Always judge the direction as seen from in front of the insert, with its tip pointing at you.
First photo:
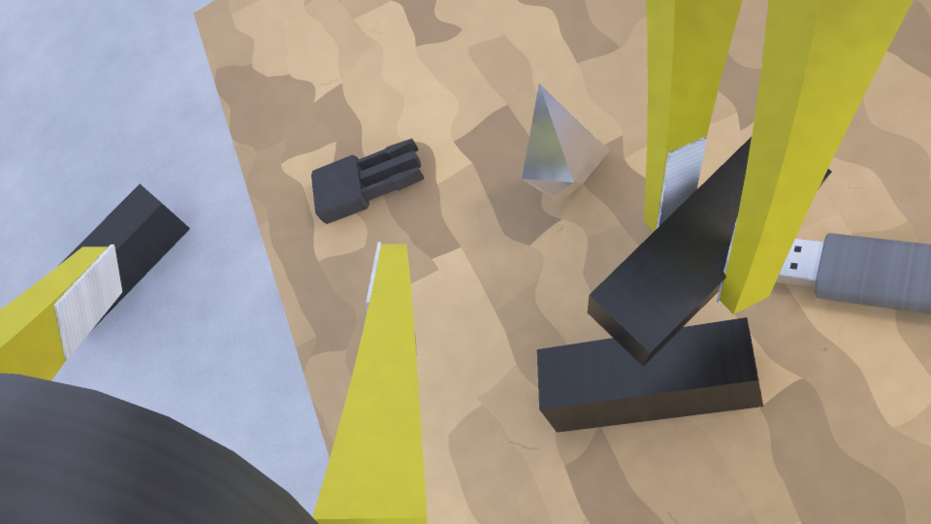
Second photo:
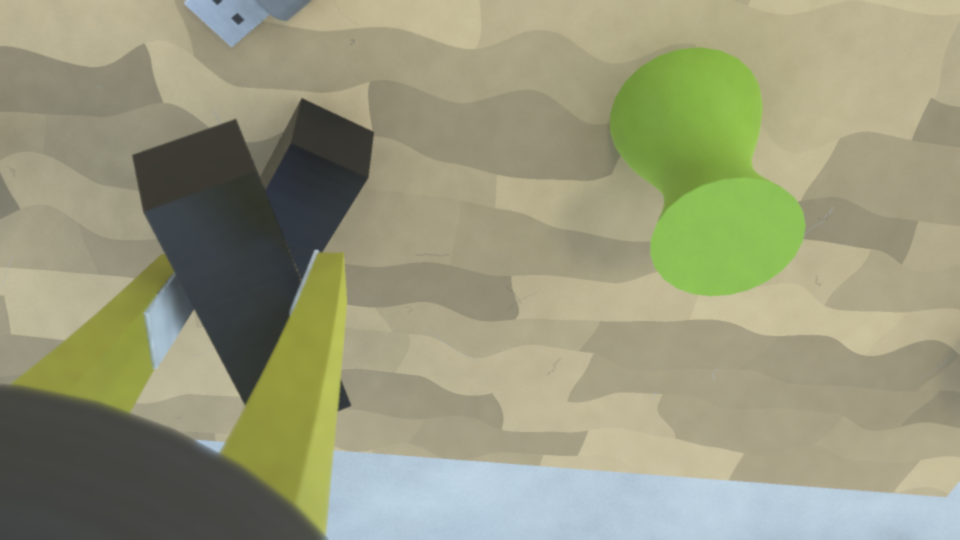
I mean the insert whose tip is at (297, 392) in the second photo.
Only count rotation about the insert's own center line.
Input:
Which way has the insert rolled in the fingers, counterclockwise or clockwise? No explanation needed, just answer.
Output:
clockwise
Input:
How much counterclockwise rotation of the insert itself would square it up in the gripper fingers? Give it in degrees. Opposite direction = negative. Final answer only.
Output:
+21
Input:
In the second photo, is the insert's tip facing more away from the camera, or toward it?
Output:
away
